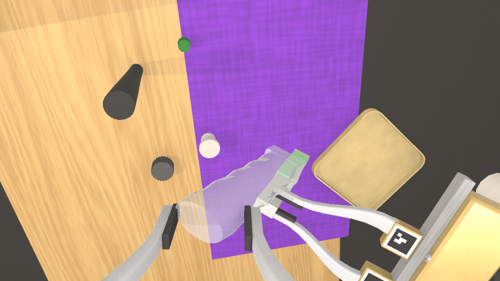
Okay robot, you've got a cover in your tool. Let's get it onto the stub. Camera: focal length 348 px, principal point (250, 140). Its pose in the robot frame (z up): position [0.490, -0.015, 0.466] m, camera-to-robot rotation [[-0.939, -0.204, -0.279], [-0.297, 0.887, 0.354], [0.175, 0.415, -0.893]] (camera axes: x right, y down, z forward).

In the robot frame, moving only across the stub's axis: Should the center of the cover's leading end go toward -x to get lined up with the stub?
No
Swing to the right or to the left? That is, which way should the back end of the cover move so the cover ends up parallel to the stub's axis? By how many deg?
Right, 12°
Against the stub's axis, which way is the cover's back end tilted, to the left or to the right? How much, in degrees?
Left, 12°
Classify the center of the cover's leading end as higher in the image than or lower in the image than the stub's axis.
Higher
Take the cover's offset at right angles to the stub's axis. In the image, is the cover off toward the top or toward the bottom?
Top
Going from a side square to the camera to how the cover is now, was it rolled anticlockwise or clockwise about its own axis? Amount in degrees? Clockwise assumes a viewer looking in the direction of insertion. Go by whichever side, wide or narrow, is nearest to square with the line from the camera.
Anticlockwise, 31°
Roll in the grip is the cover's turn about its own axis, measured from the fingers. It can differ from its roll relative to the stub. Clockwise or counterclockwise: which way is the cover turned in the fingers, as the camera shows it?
clockwise
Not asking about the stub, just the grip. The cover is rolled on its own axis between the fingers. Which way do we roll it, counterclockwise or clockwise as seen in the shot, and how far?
Counterclockwise, 17°
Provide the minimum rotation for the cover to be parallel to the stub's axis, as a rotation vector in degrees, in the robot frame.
[5, -10, -4]
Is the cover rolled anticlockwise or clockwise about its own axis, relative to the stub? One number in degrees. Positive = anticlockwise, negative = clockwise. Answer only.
3
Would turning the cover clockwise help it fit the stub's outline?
Yes.
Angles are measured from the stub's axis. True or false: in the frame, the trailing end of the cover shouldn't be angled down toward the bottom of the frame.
True
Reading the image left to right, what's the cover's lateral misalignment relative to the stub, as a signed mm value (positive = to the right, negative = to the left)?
+12.9 mm
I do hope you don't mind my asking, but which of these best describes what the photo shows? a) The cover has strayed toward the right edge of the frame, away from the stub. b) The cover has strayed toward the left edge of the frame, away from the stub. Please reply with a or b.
a
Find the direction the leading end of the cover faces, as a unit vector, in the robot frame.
[-0.64, -0.02, -0.77]
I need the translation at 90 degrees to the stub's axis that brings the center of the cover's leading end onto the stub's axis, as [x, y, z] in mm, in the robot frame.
[3.5, 31.5, 1.7]
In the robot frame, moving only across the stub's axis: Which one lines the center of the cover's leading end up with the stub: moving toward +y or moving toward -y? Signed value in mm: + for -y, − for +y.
-31.5
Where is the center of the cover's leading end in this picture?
(284, 164)
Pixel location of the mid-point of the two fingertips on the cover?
(212, 210)
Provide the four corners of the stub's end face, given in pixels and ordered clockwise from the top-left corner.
(257, 197), (277, 208), (271, 218), (252, 207)
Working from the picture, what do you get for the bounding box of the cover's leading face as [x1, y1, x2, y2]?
[265, 144, 306, 184]
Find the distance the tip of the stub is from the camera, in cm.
20.8 cm
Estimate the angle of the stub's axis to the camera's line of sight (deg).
25°
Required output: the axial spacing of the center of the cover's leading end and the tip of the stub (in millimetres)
7.1 mm
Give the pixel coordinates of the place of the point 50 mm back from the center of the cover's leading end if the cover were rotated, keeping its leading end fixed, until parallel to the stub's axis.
(261, 192)
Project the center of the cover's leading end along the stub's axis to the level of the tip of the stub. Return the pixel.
(287, 161)
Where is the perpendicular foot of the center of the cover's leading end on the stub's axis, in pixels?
(261, 212)
